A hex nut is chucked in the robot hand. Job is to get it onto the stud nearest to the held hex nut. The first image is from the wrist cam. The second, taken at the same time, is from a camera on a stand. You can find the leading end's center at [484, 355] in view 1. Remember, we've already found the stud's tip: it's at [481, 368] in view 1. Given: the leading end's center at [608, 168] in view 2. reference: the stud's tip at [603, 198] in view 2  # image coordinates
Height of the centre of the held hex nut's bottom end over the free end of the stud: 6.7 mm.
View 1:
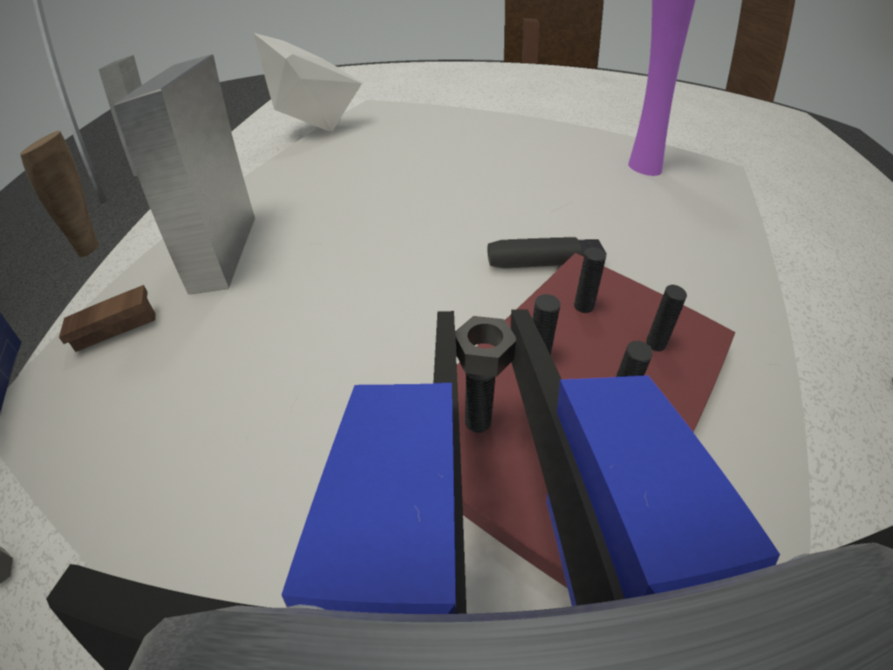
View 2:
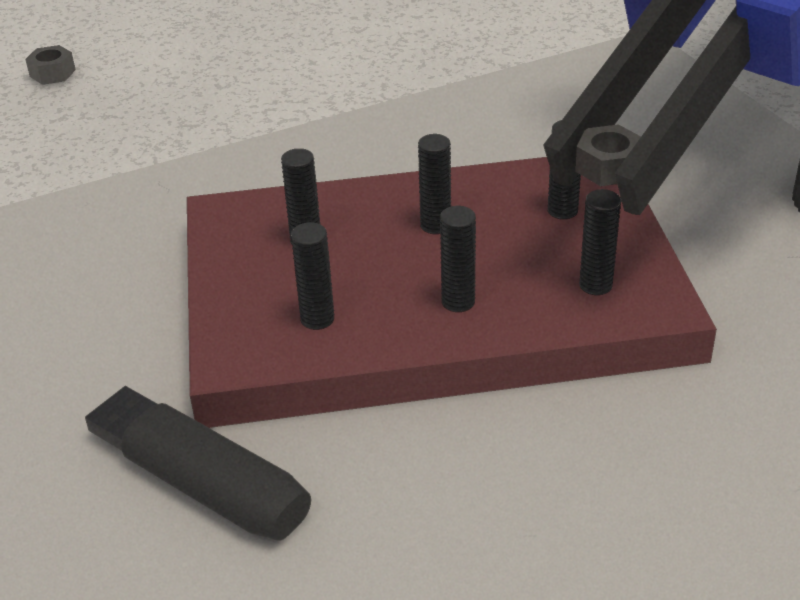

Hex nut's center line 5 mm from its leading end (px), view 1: [485, 341]
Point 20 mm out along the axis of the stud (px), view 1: [483, 310]
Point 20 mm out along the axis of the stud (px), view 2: [610, 119]
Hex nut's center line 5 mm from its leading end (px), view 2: [609, 149]
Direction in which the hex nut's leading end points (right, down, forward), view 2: [0.05, 0.76, 0.64]
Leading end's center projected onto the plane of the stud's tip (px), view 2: [606, 194]
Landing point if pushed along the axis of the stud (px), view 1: [483, 373]
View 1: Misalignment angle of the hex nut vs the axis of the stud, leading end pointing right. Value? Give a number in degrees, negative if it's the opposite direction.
0.2
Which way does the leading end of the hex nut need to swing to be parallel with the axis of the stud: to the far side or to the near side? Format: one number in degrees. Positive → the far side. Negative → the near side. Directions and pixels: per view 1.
1.3
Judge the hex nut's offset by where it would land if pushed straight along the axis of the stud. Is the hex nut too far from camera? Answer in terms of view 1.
No
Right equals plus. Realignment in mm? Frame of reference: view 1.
-0.6 mm
